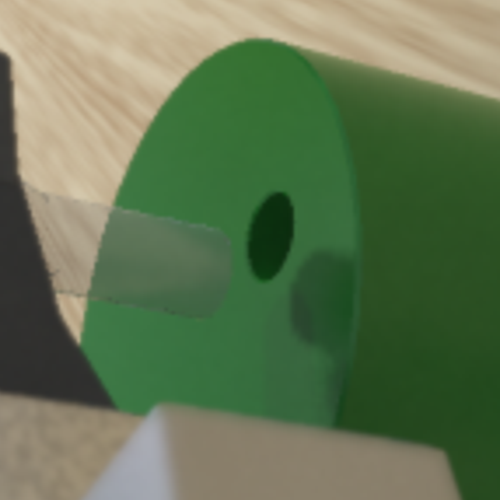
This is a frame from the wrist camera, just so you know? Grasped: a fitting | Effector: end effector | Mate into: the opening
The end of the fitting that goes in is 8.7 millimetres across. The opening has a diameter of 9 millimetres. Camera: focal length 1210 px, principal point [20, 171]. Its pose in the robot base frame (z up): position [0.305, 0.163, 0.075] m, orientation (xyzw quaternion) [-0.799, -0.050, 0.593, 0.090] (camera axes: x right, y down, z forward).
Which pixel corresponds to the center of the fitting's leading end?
[211, 274]

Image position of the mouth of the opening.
[269, 235]

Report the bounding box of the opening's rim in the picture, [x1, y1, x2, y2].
[246, 191, 293, 280]

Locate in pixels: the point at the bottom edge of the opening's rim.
[260, 280]

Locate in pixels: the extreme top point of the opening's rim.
[277, 191]

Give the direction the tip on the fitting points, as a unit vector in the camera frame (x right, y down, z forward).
[0.94, 0.20, 0.28]

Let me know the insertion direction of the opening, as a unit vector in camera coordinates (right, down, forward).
[0.94, 0.20, 0.28]

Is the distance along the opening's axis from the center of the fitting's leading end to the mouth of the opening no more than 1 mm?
no

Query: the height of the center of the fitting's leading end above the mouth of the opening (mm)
8 mm

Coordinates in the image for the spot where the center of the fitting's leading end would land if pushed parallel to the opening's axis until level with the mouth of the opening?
[283, 289]

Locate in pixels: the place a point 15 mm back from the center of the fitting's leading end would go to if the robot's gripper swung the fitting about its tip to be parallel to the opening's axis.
[62, 244]

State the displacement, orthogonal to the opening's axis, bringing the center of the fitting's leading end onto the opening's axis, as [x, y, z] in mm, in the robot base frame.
[-4.6, 5.1, 0.0]

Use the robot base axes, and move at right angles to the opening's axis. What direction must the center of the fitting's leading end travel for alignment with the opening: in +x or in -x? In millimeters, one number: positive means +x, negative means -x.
-5

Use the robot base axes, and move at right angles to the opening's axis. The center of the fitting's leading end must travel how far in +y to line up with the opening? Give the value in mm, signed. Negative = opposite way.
5

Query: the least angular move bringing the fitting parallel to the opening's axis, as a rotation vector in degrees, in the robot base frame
[0, 0, 0]

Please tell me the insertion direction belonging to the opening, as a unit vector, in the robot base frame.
[0.00, 0.00, -1.00]

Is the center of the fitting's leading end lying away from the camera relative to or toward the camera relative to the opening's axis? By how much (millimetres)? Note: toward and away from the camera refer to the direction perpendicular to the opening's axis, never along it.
toward, 5 mm

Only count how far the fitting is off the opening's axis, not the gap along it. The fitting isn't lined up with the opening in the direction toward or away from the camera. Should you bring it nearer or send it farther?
Farther

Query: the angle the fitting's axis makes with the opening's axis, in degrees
0°
